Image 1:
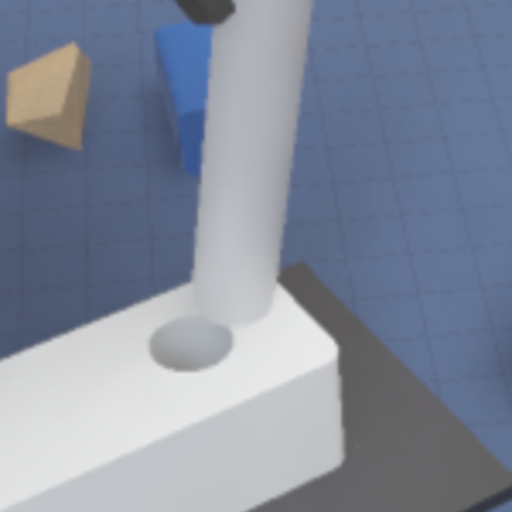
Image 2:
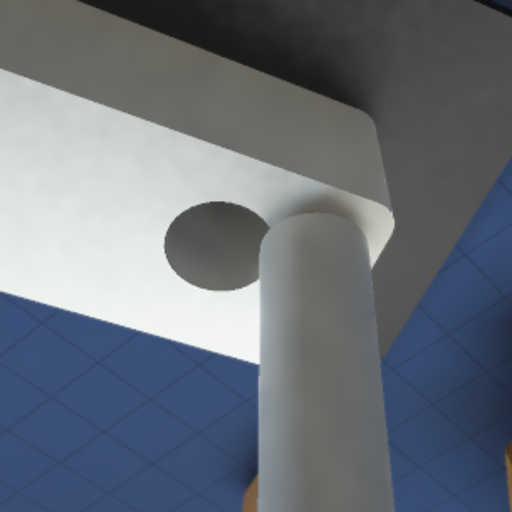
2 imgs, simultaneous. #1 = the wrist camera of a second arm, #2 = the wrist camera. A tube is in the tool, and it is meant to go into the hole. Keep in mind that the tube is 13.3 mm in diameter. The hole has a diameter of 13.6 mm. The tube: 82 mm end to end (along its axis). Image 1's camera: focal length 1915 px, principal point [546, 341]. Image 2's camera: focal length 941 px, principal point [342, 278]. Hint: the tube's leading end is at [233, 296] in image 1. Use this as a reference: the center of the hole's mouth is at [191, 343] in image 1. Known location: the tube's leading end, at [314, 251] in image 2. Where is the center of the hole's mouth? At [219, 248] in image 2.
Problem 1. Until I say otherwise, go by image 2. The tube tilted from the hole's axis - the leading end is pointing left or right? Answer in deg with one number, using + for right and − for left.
1
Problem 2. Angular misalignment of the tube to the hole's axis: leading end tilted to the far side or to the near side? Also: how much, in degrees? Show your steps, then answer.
If it were straight, the tube would be seen about 36° from end-on
It's seen about 47° from end-on
Its rear end leans 47 - 36 = 11° to the far side, so its leading end points to the near side
Answer: near side, 11°
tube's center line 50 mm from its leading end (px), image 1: [257, 62]
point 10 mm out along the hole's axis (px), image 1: [184, 295]
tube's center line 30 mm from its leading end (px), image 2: [324, 468]
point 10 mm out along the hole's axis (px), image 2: [217, 298]
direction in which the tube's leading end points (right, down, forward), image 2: [-0.05, -0.75, 0.66]
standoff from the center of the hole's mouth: 1.5 mm
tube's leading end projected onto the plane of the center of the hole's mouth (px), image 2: [313, 244]
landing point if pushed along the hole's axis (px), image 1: [233, 302]
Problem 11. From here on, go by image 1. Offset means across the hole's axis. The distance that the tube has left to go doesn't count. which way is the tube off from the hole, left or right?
right
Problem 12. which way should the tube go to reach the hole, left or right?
left
